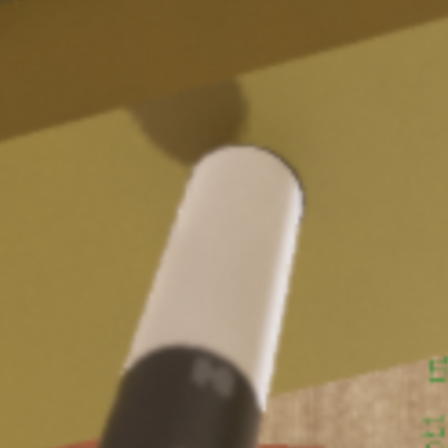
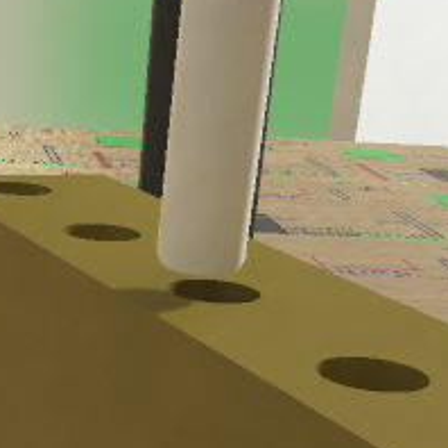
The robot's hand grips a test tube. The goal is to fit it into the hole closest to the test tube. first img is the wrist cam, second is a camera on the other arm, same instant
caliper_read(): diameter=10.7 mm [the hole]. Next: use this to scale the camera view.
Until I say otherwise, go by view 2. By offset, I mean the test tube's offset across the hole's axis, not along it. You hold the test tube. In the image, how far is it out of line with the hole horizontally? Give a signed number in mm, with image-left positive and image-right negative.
+2 mm
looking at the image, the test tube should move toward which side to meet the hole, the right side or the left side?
the right side
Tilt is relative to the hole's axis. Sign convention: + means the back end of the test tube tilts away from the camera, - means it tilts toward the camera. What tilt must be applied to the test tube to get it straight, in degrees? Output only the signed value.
+5
